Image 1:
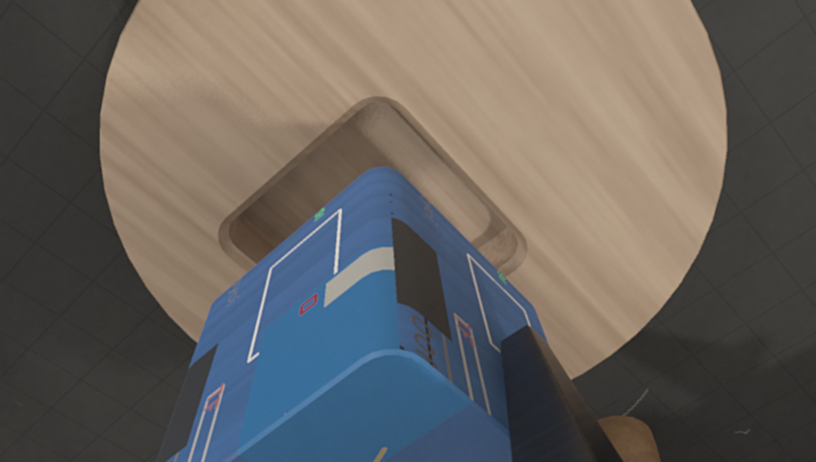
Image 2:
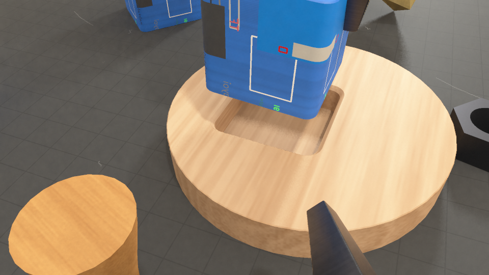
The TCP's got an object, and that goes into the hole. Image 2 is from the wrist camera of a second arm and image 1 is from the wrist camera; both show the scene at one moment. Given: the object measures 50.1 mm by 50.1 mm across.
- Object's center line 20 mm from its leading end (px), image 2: (280, 33)
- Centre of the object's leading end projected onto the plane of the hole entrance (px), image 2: (275, 109)
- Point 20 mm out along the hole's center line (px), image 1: (370, 297)
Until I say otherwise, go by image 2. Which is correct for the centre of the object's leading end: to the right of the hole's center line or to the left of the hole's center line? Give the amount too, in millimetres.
1.9 mm left
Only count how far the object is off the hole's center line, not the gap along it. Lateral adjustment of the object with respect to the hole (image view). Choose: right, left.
Right
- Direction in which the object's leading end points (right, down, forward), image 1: [-0.06, -0.49, 0.87]
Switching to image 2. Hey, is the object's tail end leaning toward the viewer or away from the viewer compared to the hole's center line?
Toward
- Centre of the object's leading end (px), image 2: (276, 72)
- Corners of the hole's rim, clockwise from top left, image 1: (216, 237), (380, 94), (528, 252), (369, 362)
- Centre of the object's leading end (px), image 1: (376, 314)
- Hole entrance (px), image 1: (374, 245)
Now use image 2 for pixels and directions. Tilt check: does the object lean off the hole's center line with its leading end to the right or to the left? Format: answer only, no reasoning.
Left
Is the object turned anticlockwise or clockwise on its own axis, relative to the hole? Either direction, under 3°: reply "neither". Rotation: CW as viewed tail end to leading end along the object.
neither
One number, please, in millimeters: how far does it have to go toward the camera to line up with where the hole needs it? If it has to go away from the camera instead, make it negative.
-2.5 mm
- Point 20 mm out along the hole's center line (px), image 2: (281, 73)
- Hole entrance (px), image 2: (279, 106)
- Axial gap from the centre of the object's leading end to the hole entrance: 21.9 mm
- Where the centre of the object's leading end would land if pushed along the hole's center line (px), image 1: (379, 255)
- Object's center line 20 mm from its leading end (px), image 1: (377, 383)
